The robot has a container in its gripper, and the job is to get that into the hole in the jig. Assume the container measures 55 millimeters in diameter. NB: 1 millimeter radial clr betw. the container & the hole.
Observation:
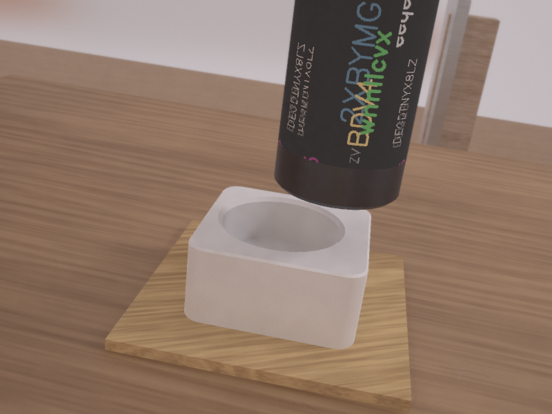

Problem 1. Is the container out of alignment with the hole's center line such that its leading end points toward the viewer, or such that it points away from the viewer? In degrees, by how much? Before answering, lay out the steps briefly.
If it were straight, the container would be seen about 70° from end-on
It's seen about 70° from end-on
Its back end leans 70 - 70 = 0°
=> 0°

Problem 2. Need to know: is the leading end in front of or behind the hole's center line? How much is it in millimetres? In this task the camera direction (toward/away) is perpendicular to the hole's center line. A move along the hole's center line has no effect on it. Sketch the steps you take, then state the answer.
Leading end at (335, 186), hole at (281, 221)
Gap along the axis ≈ 26.6 mm
Pushed straight in, it lands at (326, 240)
Its miss has a component of 11.7 px toward the viewer
Scale that way ≈ 0.91 px/mm
Offset = 11.7 / 0.91 = 12.9 mm
=> in front, 12.9 mm

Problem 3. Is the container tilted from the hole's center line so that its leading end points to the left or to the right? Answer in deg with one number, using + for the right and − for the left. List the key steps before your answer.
Leading end at (335, 186)
50 mm back along its center line: (354, 72)
If it were straight, that would be at (354, 72)
The difference has a component of 0.0 px to the left
At about 2.47 px/mm, that's 0.0 / 2.47 = 0.0 mm
Its back end leans asin(0.0 / 50) = 0° that way
=> 0

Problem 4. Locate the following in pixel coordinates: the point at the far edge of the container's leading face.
(336, 167)

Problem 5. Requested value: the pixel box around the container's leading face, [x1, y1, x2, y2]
[278, 166, 393, 209]

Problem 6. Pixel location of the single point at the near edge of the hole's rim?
(275, 248)

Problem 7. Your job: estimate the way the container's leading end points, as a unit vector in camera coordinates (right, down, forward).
[-0.11, 0.91, 0.39]

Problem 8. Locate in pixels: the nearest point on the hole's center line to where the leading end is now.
(288, 169)

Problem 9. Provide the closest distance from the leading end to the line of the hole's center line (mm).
25.5 mm
